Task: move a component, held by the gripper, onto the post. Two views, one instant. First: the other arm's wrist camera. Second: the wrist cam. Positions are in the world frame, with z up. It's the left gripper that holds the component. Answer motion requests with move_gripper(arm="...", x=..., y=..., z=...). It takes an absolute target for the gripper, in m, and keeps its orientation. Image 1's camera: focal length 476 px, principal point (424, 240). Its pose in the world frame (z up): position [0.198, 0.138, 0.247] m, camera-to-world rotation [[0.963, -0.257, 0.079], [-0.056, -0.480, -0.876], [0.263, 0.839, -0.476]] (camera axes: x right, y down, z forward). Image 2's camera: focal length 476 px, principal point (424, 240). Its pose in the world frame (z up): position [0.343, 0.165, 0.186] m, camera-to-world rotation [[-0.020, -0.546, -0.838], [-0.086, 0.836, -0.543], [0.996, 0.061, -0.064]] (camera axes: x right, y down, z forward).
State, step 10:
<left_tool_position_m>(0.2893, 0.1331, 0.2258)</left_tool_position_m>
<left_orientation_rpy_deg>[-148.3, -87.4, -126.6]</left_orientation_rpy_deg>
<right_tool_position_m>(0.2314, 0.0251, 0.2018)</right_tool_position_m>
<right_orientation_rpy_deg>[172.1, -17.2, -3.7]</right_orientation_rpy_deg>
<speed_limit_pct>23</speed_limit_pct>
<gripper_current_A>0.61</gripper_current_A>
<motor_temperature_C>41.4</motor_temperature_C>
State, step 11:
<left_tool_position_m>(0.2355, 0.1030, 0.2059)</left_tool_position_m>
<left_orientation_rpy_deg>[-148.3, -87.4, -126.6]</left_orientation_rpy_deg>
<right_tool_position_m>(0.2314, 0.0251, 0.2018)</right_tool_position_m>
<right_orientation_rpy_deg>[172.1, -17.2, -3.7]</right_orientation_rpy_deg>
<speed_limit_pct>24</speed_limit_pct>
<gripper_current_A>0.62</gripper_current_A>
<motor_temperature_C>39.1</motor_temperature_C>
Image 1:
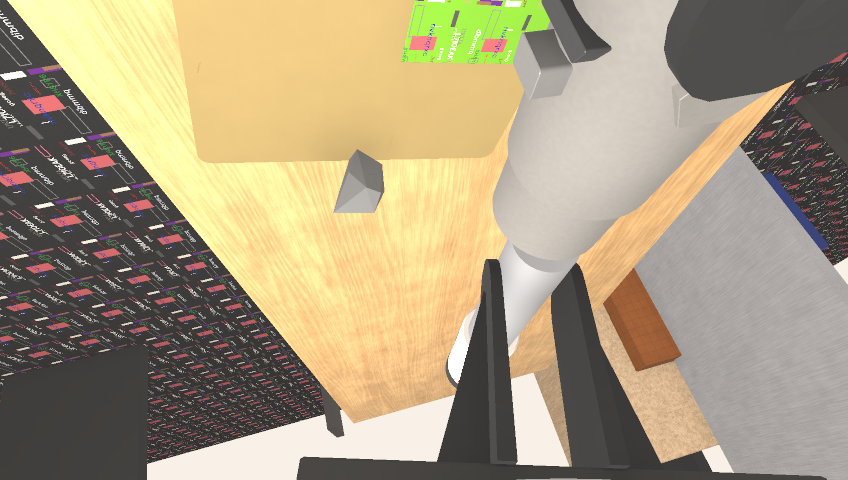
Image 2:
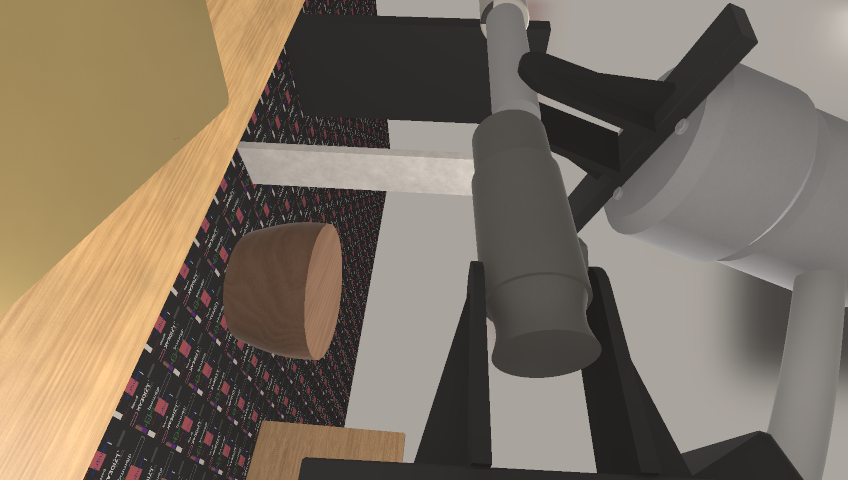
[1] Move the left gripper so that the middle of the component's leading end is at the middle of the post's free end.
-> move_gripper(arm="left", x=0.2357, y=0.0942, z=0.2086)

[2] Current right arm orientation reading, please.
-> [172.1, -17.2, -3.7]

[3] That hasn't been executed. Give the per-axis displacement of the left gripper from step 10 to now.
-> (-0.0538, -0.0301, -0.0199)
